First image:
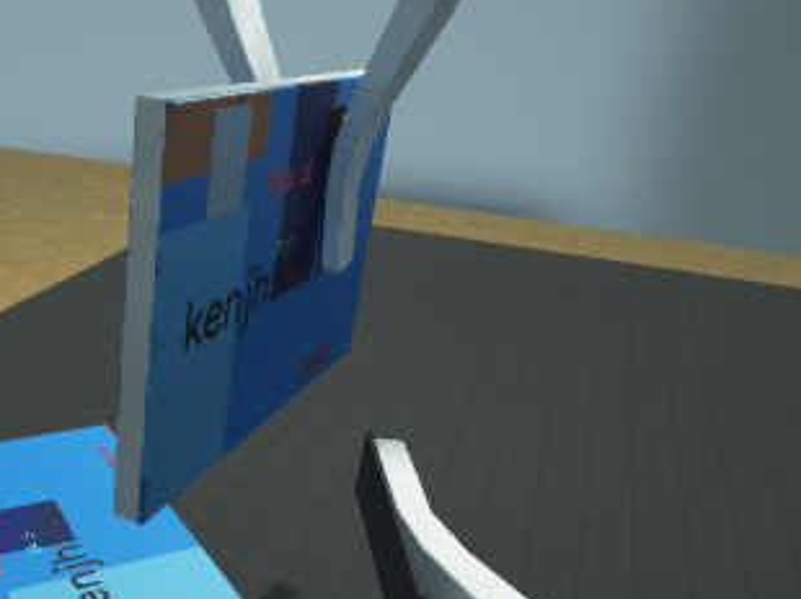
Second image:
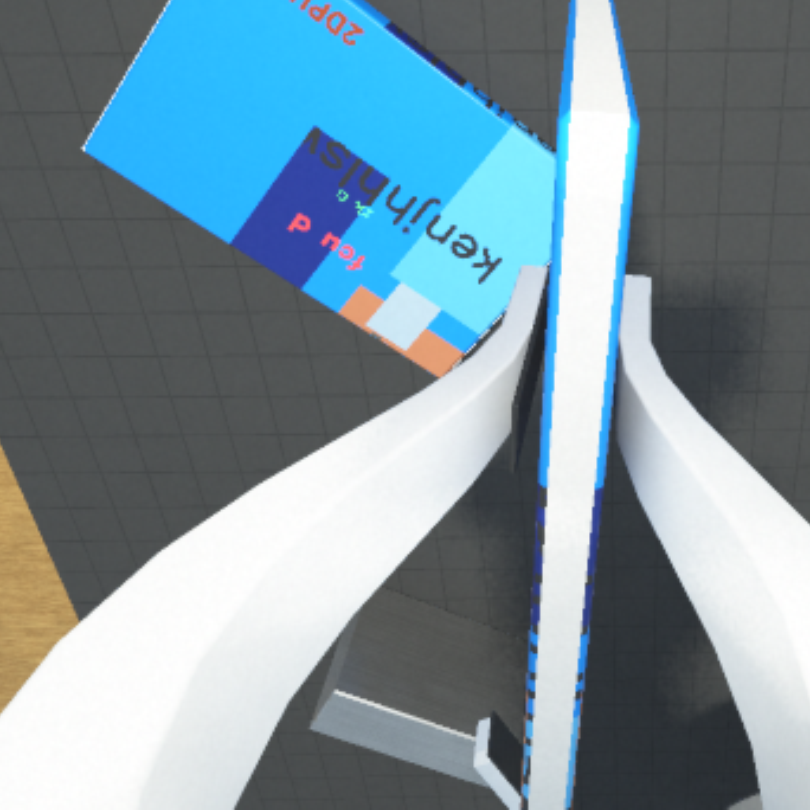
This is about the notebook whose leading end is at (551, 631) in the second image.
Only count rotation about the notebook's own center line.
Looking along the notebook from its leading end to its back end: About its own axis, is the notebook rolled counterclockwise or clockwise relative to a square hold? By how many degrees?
5° clockwise
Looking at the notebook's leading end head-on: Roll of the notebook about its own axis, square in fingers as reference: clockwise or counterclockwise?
clockwise
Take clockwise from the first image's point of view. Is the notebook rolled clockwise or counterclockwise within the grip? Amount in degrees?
5° clockwise
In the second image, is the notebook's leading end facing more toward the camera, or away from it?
away
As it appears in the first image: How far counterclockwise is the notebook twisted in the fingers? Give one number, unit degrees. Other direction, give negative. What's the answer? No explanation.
-5
